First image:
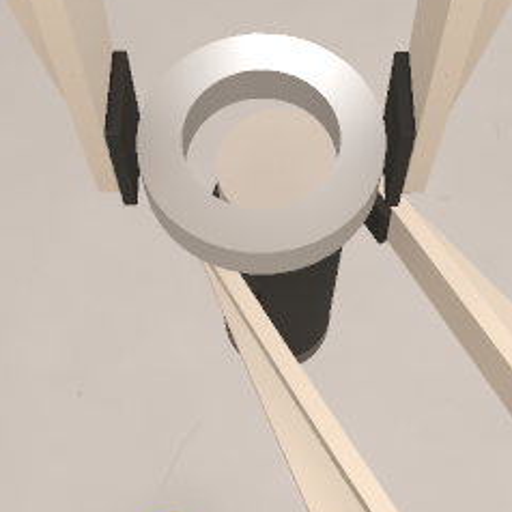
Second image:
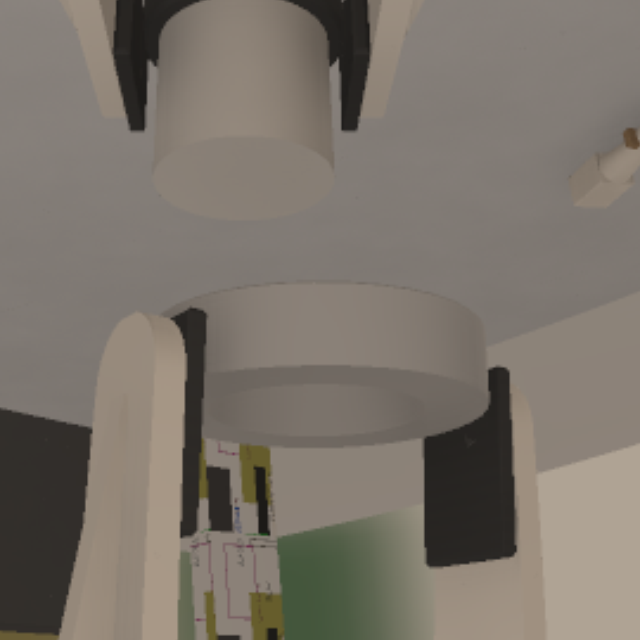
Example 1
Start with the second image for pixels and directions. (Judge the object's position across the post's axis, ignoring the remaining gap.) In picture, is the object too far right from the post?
Yes
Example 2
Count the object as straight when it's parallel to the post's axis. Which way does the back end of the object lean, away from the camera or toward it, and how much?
Away from the camera, 2.1 degrees.
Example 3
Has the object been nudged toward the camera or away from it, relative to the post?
Toward it
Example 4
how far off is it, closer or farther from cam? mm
closer, 7.1 mm
